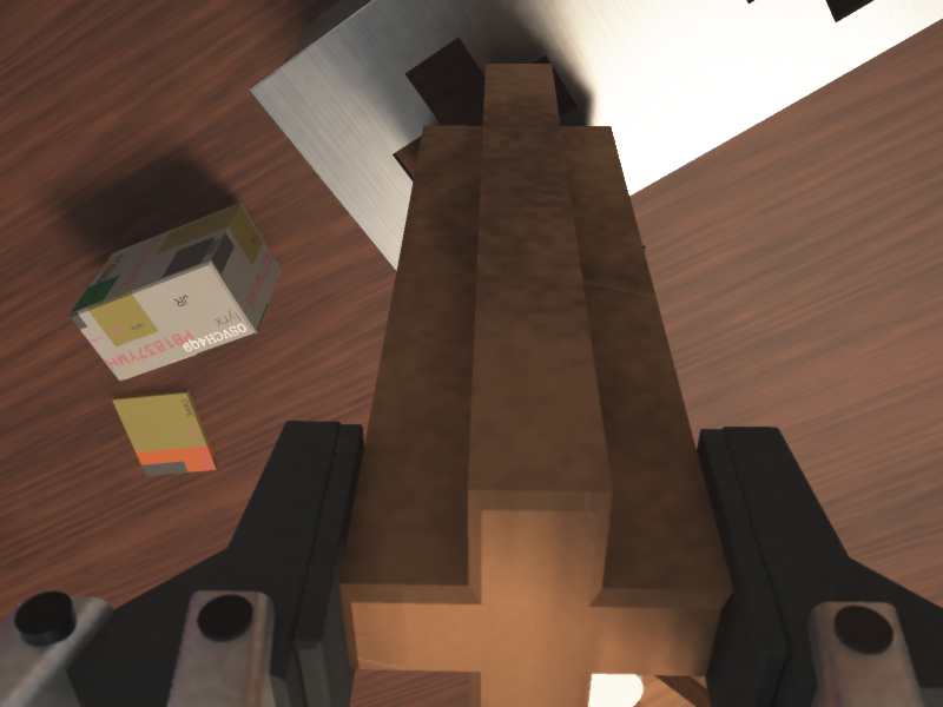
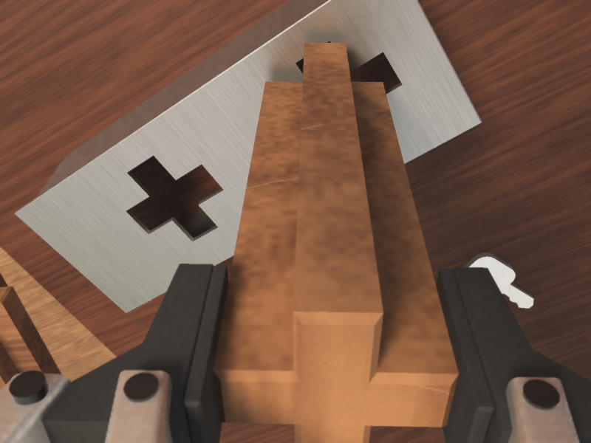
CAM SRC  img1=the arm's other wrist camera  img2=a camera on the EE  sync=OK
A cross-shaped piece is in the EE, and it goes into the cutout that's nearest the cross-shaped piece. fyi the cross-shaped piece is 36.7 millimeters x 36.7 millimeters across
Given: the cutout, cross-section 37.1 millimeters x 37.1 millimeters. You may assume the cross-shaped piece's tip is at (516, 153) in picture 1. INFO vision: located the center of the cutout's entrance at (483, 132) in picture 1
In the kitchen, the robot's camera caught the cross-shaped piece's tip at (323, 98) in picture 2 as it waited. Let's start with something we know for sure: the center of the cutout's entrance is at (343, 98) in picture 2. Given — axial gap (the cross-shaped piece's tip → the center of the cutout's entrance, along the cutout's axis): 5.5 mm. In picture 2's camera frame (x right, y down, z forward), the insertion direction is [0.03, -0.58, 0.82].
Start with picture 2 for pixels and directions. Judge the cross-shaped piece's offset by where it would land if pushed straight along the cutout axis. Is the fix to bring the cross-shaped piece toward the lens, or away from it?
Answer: Away from the lens, 2.9 mm.
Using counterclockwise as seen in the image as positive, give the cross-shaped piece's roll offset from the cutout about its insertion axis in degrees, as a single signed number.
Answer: -34
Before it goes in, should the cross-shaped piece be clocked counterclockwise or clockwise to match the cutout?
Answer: counterclockwise
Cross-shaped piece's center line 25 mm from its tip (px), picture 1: (518, 208)
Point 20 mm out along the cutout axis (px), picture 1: (482, 172)
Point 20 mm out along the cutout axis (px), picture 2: (345, 125)
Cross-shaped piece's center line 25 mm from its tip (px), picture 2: (324, 133)
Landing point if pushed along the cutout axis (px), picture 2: (323, 92)
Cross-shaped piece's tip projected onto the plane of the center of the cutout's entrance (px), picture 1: (515, 142)
